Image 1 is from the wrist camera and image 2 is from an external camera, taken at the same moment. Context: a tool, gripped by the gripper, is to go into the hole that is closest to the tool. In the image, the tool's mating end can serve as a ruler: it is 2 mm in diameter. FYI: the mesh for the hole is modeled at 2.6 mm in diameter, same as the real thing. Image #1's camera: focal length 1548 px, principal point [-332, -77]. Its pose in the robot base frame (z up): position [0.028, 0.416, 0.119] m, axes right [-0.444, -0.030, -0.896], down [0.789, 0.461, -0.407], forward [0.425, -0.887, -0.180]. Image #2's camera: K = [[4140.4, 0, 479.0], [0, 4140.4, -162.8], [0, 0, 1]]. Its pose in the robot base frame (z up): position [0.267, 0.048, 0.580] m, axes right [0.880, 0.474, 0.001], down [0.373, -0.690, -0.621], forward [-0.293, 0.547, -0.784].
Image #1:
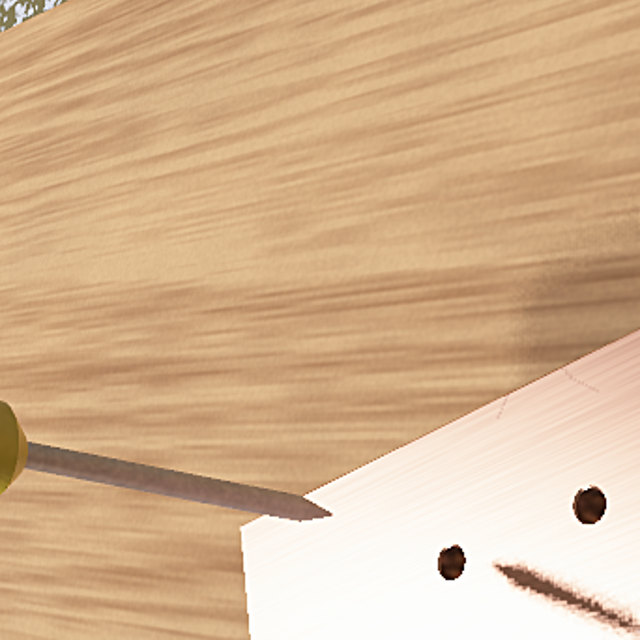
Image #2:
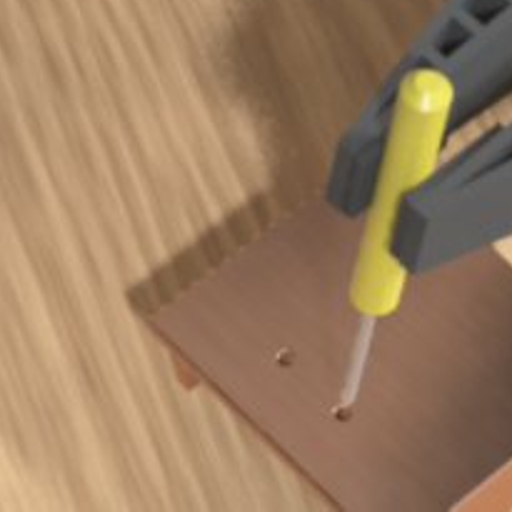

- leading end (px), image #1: [331, 514]
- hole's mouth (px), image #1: [451, 562]
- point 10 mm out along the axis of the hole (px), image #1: [349, 519]
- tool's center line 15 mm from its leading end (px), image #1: [171, 483]
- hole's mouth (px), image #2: [342, 413]
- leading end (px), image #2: [345, 407]
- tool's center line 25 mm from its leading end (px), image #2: [368, 316]
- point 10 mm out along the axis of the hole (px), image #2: [340, 380]
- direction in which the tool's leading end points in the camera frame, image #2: [-0.16, 0.65, 0.75]
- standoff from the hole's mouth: 8.5 mm
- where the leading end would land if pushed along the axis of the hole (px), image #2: [346, 435]
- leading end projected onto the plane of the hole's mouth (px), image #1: [415, 549]
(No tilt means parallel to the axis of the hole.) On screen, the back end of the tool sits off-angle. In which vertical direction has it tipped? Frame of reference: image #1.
Down
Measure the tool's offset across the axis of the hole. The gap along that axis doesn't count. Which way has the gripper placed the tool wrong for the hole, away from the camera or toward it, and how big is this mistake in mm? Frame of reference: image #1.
Away from the camera, 4.0 mm.
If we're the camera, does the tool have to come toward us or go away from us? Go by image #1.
toward us
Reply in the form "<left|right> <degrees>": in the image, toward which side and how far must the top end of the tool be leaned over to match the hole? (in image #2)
left 9
